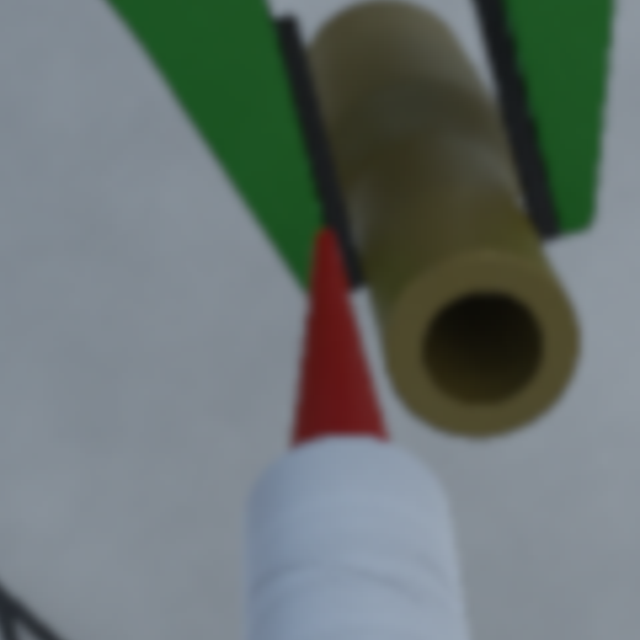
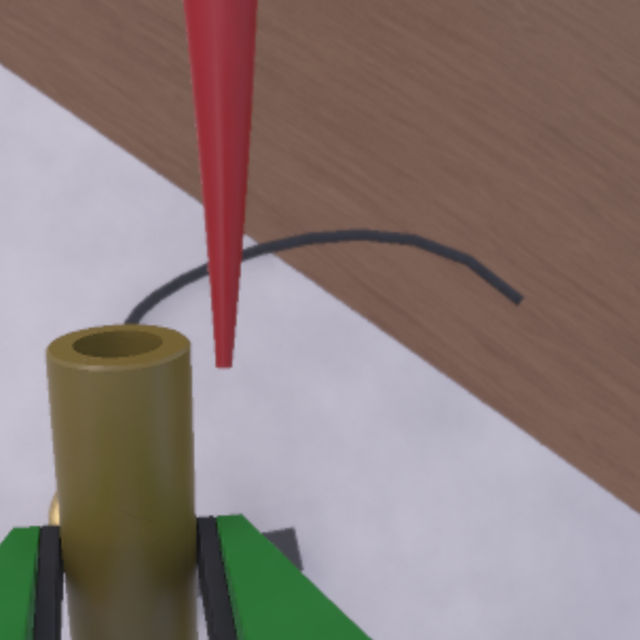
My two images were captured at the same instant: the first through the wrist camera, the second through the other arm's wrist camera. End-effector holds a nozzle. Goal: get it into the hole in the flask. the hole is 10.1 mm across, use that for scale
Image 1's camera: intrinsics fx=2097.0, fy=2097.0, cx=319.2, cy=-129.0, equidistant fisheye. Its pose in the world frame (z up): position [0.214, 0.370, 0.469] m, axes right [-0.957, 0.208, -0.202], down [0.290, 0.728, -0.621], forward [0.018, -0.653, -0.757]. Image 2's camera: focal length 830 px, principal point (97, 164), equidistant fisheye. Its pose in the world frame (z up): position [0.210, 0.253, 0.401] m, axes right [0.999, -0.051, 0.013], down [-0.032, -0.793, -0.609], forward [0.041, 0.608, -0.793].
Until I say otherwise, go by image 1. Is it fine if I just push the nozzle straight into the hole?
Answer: Not yet. Swing the nozzle's rear end 4° right and 9° toward the camera, pivoting on its tip. Shift the nozzle 9.7 mm right and 12.9 mm away from the camera. Then slide it straight in.
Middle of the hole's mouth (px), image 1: (483, 348)
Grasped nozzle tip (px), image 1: (324, 238)
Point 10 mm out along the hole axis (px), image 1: (499, 391)
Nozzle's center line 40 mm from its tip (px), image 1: (345, 522)
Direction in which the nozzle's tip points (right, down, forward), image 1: [-0.03, -0.28, 0.96]
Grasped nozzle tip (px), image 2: (224, 367)
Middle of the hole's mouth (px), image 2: (117, 343)
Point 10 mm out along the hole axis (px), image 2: (112, 255)
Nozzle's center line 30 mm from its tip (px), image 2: (222, 58)
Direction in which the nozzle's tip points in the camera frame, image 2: [0.00, 1.00, -0.08]
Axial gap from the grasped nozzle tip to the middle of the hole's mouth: 0.8 mm
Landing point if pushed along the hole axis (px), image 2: (224, 374)
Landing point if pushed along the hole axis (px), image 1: (324, 235)
